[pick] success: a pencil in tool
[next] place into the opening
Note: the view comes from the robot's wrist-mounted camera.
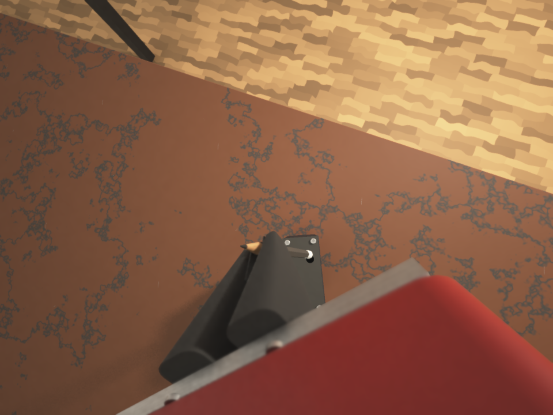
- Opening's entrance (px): (310, 259)
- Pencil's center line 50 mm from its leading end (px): (294, 252)
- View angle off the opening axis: 2.3 degrees
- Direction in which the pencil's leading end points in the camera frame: [0.39, 0.23, 0.89]

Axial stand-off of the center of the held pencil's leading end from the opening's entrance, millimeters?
Hard to tell when looking along the axis: roughly 0 to 20 mm. A side view would settle it.
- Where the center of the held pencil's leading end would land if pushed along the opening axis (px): (308, 255)
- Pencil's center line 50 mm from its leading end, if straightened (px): (309, 251)

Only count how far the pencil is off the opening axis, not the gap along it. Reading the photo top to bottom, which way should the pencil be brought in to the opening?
Toward the bottom

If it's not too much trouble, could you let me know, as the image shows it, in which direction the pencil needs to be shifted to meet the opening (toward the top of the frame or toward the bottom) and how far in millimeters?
Toward the bottom of the frame, 4.0 mm

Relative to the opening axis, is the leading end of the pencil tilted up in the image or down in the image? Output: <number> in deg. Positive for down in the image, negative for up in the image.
-1.3
